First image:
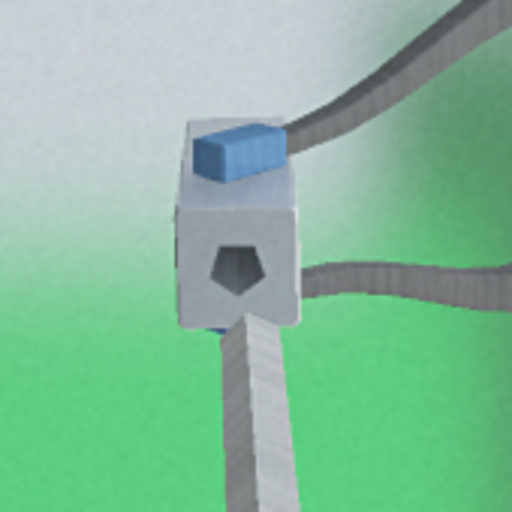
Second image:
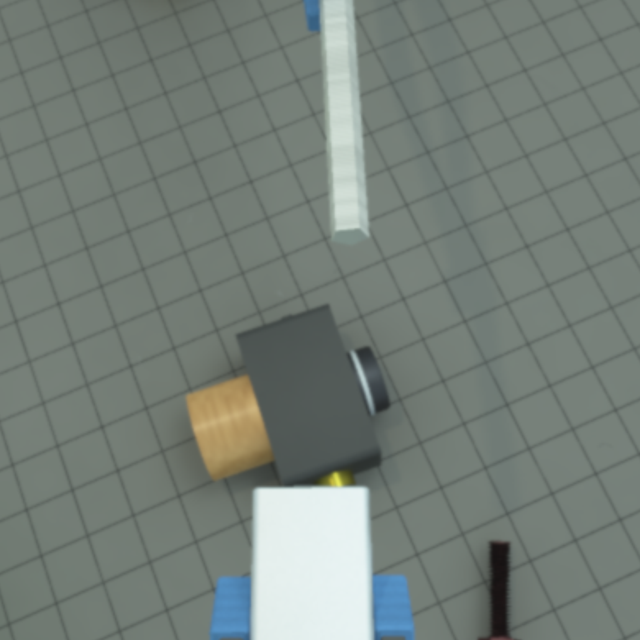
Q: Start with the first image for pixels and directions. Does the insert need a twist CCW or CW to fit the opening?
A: It needs a 27° twist CCW.
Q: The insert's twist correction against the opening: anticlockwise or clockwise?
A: The twist correction is anticlockwise.
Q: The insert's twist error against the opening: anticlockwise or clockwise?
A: The twist error is clockwise.
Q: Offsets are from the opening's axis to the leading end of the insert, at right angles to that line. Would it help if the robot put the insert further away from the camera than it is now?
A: Yes
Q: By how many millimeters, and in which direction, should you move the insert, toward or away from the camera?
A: 7.8 mm away from the camera
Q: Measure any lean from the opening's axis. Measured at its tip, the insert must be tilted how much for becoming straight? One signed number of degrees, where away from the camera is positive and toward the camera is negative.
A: +2°
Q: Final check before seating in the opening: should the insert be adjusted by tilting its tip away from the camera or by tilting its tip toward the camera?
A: It should be adjusted by tilting its tip 2° away from the camera.
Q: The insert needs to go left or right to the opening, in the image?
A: Left
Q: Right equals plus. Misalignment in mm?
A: 2.0 mm
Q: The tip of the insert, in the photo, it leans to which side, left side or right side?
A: left
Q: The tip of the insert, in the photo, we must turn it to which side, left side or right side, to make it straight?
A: right
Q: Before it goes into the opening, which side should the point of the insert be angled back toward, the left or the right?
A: It should be angled back toward the right.
